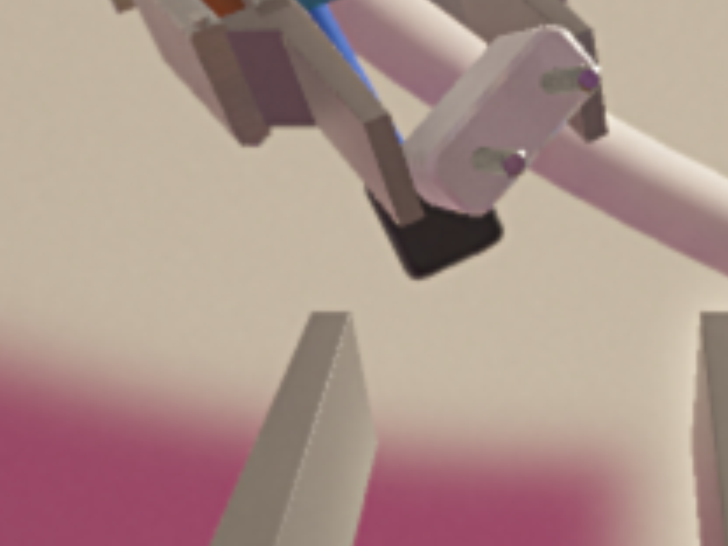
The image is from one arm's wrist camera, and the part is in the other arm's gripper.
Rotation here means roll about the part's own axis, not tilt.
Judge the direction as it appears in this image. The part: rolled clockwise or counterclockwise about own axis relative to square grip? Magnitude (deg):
counterclockwise, 24°
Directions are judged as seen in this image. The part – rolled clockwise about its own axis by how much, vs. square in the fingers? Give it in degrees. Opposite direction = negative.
-24
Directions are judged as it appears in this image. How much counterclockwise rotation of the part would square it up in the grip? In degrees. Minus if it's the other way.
-24
